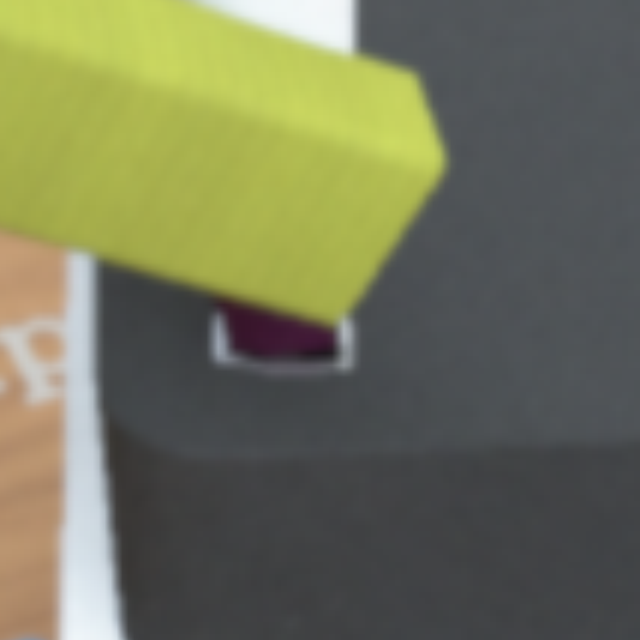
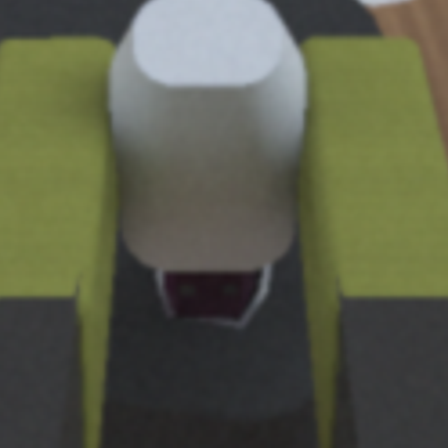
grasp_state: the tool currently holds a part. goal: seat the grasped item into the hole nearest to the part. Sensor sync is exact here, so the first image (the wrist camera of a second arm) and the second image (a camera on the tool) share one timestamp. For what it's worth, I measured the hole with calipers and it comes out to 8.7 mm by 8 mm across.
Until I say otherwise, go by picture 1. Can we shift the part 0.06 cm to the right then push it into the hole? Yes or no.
No. Roll the part 10 degrees clockwise, as seen from its tail end. Then make that move, and push it straight in.
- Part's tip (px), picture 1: [272, 317]
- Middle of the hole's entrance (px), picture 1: [281, 322]
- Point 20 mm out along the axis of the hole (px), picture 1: [271, 91]
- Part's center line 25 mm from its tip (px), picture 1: [258, 24]
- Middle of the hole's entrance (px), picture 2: [213, 275]
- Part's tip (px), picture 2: [208, 280]
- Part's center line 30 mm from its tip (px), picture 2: [207, 99]
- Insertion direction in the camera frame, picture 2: [0.01, 0.57, 0.82]
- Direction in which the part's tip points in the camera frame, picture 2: [0.01, 0.57, 0.82]
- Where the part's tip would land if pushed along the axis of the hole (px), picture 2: [208, 281]
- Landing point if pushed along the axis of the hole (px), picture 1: [272, 319]
